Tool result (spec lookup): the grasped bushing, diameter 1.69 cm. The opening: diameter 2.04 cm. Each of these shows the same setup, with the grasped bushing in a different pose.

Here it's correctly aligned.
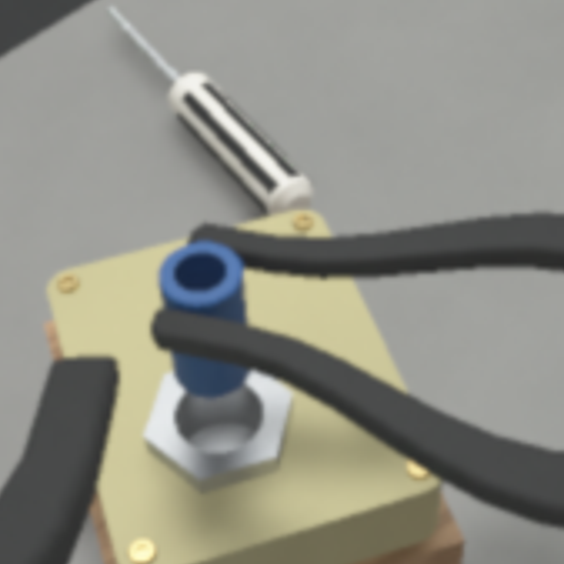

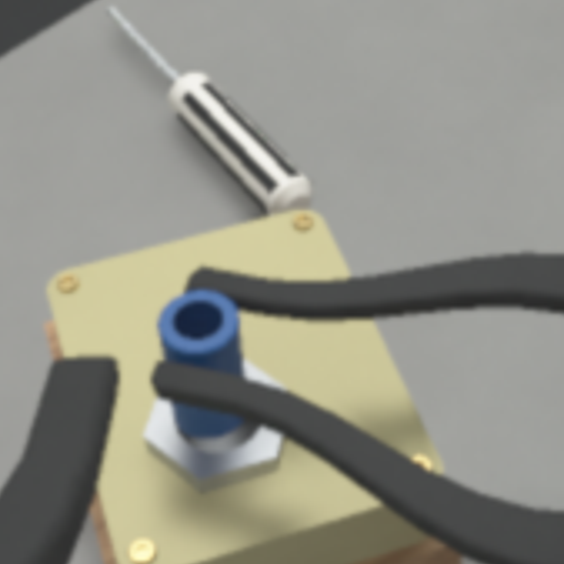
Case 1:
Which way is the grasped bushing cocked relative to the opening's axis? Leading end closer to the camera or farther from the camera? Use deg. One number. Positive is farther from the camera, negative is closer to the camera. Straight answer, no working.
0
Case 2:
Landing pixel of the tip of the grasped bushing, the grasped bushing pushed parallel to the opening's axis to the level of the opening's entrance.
[210, 414]
